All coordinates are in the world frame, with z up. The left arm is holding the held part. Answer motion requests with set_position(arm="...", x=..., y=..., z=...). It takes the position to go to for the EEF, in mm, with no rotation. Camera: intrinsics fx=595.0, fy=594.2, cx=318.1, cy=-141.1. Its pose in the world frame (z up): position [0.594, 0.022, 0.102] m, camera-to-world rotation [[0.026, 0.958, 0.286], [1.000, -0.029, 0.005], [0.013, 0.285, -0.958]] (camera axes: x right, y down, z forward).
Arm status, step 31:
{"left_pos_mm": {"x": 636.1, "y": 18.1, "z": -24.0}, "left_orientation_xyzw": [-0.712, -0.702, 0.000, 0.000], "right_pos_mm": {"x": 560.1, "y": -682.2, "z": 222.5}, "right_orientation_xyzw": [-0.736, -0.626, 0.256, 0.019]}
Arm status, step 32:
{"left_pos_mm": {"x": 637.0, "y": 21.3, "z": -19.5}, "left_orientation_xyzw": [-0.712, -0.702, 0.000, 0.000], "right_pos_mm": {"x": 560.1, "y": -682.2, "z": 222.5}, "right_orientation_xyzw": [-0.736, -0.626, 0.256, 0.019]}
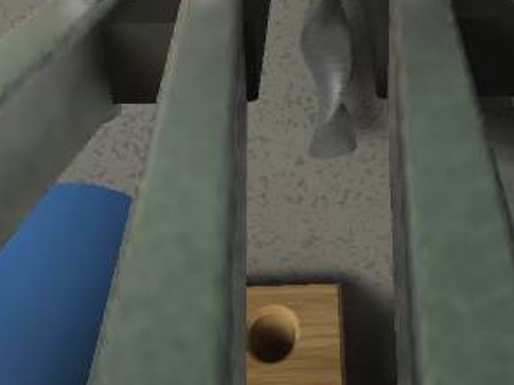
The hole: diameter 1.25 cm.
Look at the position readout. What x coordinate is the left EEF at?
637.0 mm
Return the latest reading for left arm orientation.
[-0.712, -0.702, 0.000, 0.000]
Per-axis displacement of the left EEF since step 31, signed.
{"x": 0.9, "y": 3.2, "z": 4.5}
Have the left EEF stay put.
set_position(arm="left", x=637.0, y=21.3, z=-19.5)
